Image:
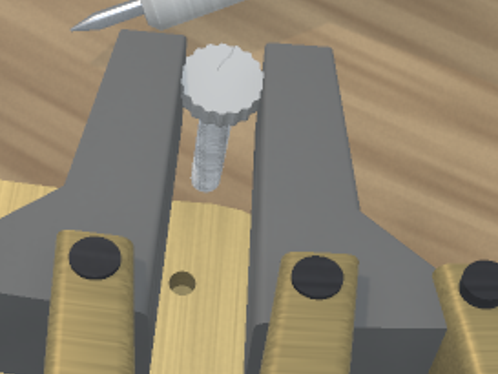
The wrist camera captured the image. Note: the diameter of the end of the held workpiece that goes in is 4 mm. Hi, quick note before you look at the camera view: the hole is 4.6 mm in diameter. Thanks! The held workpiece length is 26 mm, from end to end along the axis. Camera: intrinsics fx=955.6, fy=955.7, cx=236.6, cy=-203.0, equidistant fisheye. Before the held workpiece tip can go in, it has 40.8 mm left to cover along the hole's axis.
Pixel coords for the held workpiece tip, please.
[205, 180]

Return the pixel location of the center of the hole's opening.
[182, 283]

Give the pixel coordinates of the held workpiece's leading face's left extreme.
[190, 179]

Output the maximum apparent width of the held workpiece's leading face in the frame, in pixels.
29 px

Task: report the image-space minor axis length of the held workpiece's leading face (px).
25 px

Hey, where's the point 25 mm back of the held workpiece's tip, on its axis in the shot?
[221, 82]

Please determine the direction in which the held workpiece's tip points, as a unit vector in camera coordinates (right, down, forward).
[-0.10, 0.76, 0.64]

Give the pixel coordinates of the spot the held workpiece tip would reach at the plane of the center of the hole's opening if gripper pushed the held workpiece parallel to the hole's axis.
[198, 282]

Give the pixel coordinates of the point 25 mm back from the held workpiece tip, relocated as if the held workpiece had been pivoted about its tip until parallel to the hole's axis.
[212, 82]

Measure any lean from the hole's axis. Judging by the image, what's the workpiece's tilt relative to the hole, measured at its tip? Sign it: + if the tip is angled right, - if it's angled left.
-2.4°

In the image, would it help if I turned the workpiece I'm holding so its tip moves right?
Yes
